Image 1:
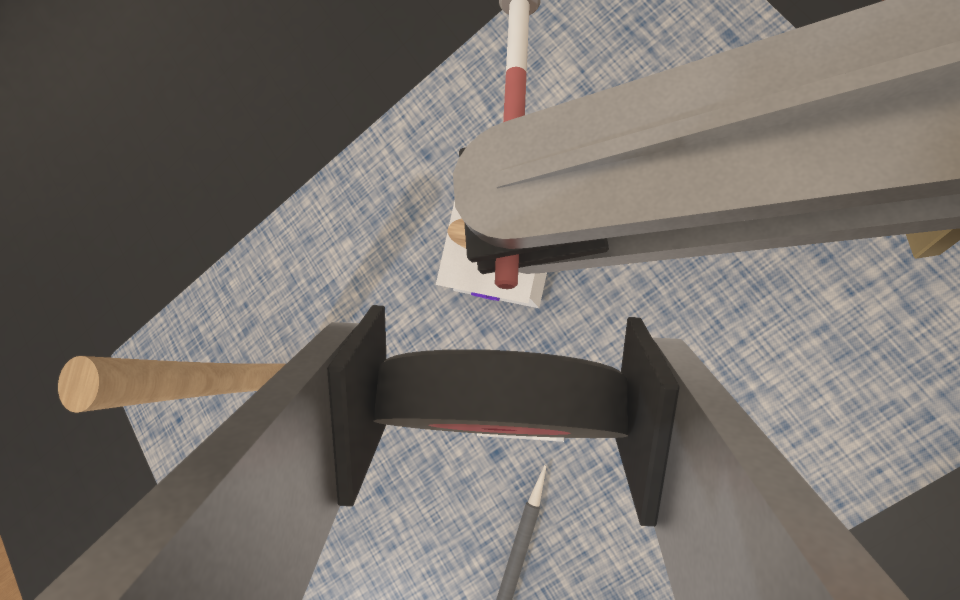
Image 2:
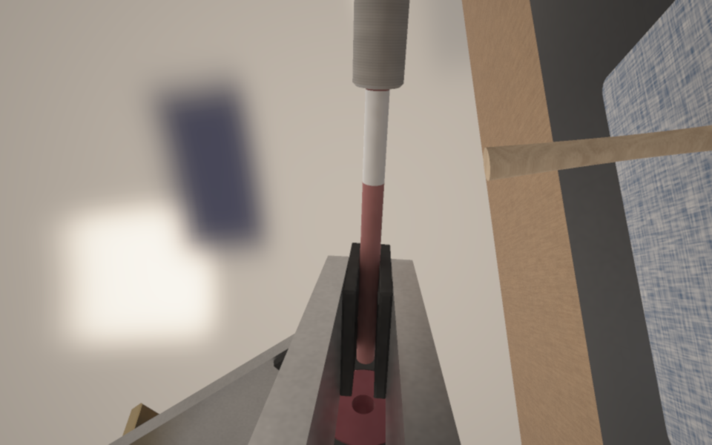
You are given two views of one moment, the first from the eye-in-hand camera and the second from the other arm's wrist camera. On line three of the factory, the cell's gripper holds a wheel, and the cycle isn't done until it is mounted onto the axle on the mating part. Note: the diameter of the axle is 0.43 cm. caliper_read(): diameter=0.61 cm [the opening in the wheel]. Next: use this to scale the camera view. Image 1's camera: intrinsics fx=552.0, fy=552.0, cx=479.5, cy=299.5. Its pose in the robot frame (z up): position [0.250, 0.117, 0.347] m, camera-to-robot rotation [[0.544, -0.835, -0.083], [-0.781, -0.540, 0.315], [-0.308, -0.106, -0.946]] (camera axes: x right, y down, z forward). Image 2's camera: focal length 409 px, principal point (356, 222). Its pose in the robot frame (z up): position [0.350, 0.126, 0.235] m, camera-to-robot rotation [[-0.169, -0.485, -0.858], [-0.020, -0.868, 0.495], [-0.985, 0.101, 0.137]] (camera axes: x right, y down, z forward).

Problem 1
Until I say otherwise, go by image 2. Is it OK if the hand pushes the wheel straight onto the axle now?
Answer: Yes. It's lined up and straight, so push it straight on.
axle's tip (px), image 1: (506, 286)
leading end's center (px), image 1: (501, 372)
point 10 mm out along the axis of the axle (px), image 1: (503, 339)
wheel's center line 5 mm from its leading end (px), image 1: (500, 400)
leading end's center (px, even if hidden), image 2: (363, 404)
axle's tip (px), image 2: (365, 359)
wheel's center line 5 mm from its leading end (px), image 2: (362, 417)
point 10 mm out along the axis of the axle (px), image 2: (364, 388)
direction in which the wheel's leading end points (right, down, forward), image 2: [0.02, -0.90, -0.44]
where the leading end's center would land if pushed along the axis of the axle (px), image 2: (365, 359)
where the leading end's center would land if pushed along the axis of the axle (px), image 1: (506, 286)
